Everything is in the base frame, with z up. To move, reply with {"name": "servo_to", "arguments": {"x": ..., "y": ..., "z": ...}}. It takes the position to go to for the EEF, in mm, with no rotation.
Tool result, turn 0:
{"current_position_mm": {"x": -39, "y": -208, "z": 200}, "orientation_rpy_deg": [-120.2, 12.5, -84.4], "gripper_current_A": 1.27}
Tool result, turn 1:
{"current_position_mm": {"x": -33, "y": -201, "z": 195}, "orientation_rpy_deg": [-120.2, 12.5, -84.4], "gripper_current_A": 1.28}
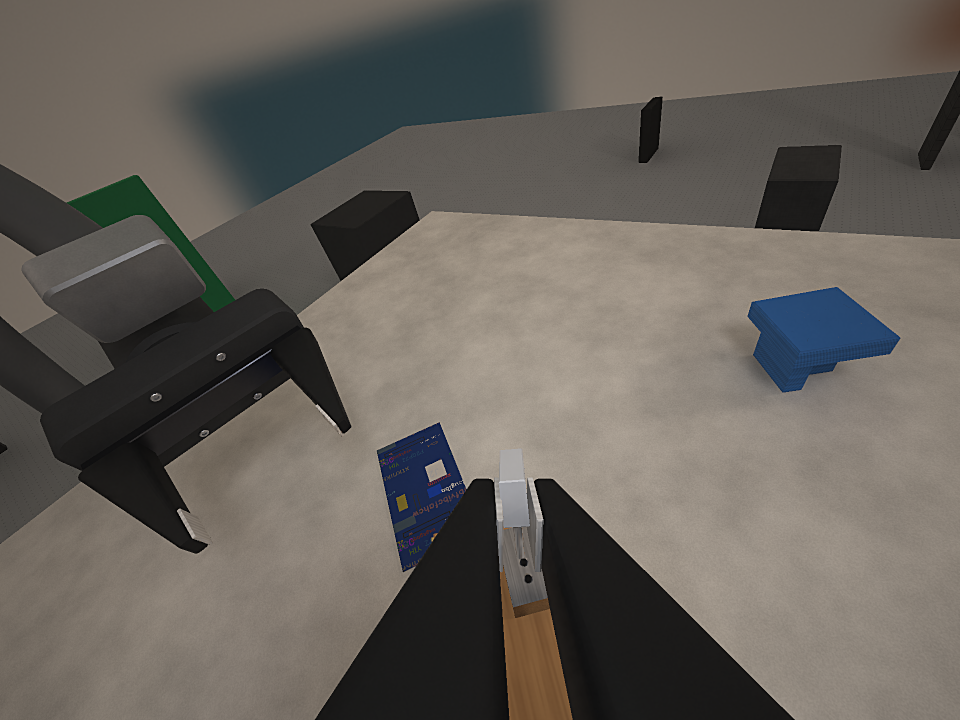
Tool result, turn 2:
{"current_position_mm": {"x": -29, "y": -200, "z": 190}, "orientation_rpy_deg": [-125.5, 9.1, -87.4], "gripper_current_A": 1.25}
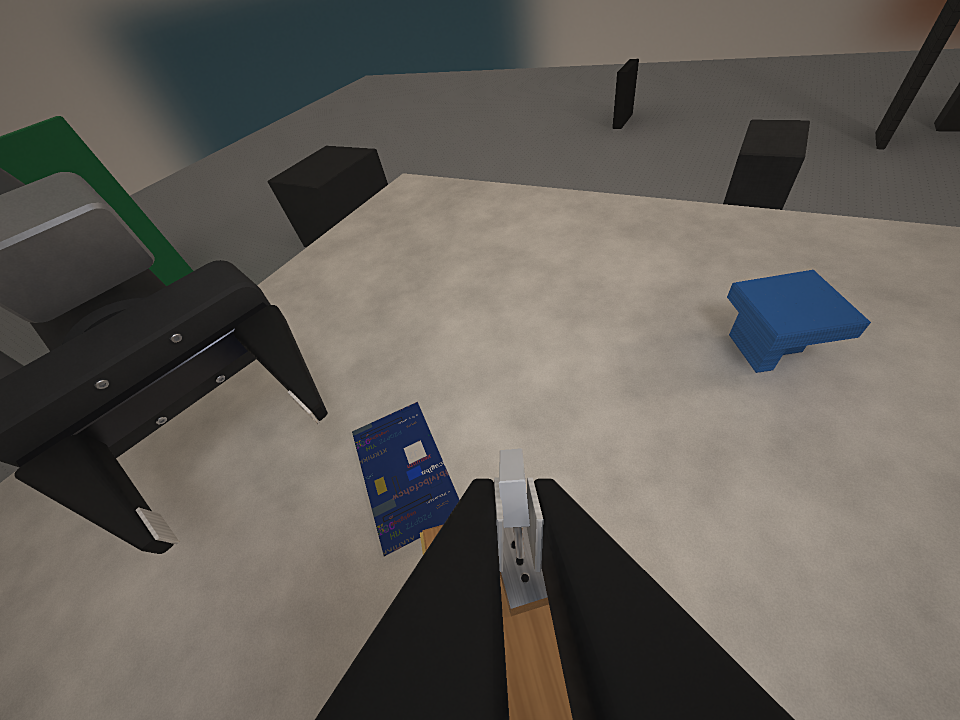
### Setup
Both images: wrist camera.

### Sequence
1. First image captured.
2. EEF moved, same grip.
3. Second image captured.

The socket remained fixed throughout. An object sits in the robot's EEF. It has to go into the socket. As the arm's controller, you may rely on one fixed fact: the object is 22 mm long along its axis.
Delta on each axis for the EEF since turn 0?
{"x": 10, "y": 8, "z": -10}
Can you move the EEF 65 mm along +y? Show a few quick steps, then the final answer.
Now at {"x": -29, "y": -200, "z": 190}
Move by {"x": 0, "y": 65, "z": 0}
x: -29 + 0 = -29
y: -200 + 65 = -135
z: 190 + 0 = 190
Answer: {"name": "servo_to", "arguments": {"x": -29, "y": -135, "z": 190}}
